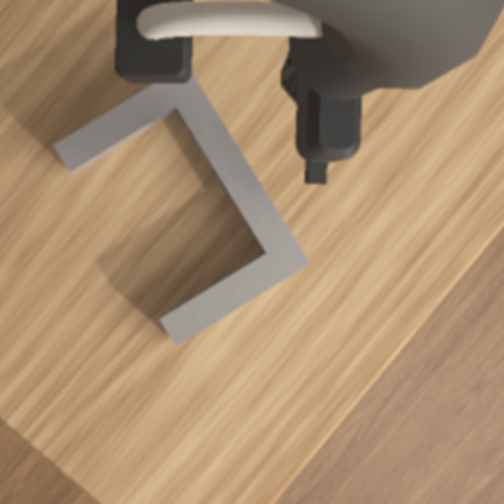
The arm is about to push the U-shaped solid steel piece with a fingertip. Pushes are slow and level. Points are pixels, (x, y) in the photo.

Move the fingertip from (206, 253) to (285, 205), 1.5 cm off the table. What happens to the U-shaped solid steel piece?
It slides, and turns counterclockwise by about 20° (seen from above).
